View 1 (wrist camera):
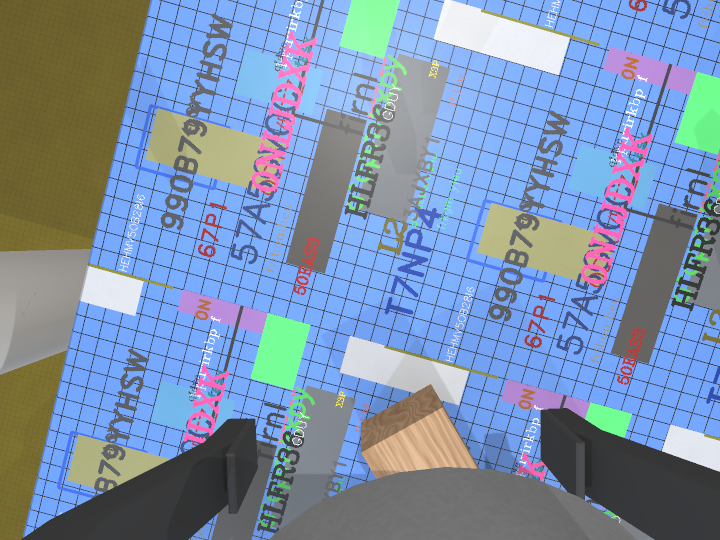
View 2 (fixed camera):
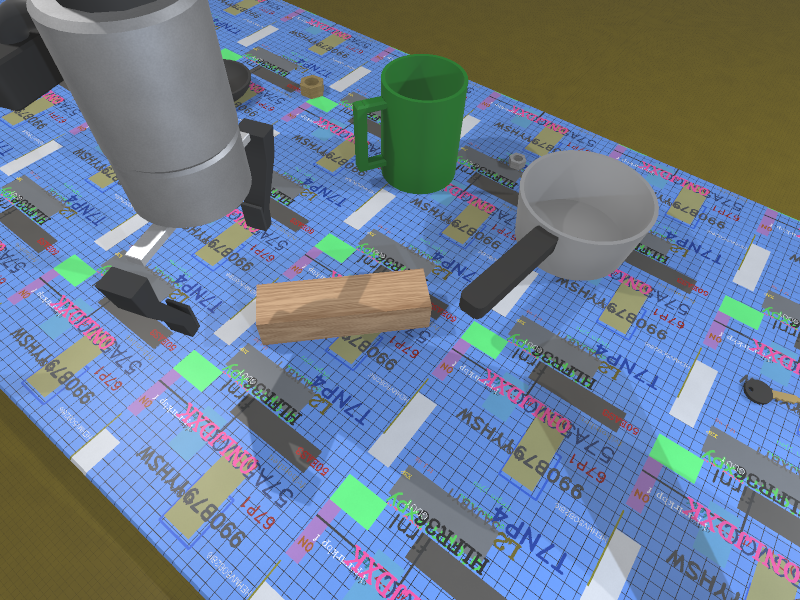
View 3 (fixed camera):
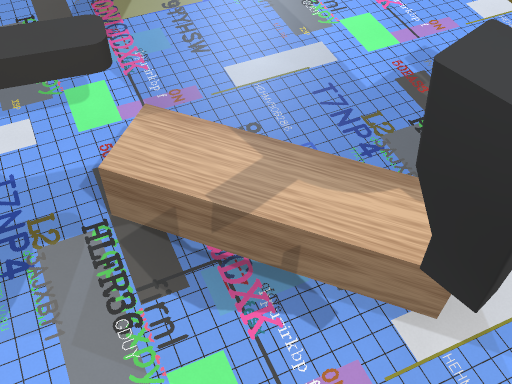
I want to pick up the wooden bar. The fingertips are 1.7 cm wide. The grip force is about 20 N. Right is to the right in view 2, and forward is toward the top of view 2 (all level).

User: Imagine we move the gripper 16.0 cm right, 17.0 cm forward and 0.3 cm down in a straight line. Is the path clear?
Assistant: No
